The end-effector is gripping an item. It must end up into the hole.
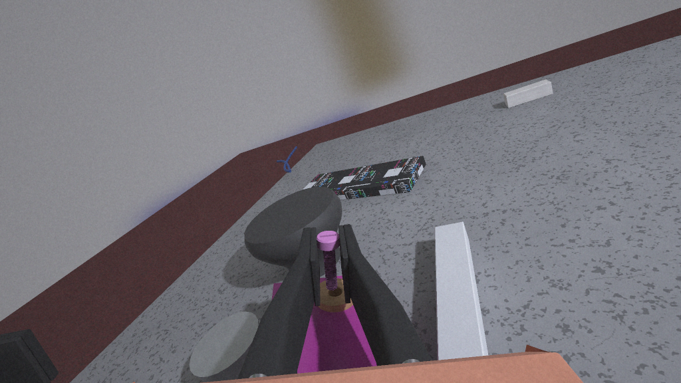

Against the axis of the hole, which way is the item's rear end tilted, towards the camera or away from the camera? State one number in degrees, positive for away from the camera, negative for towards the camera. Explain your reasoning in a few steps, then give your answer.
If it were straight, the item would be seen about 52° from end-on
It's seen about 52° from end-on
Its rear end leans 52 - 52 = 0°
Answer: 0
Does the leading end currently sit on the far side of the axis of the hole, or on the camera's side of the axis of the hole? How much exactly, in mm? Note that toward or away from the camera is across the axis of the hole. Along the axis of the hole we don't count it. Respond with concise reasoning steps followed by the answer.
Leading end at (332, 286), hole at (334, 291)
Gap along the axis ≈ 2.8 mm
Pushed straight in, it lands at (332, 291)
Its miss has a component of 0.1 px away from the camera
Scale that way ≈ 1.26 px/mm
Offset = 0.1 / 1.26 = 0.1 mm
Answer: Far side, 0.1 mm
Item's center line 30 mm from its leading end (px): (327, 235)
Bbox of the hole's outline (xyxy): [328, 286, 342, 296]
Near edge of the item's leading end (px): (332, 290)
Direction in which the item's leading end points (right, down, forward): [0.06, 0.93, 0.37]
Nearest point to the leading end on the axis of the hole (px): (334, 286)
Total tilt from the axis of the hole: 0°
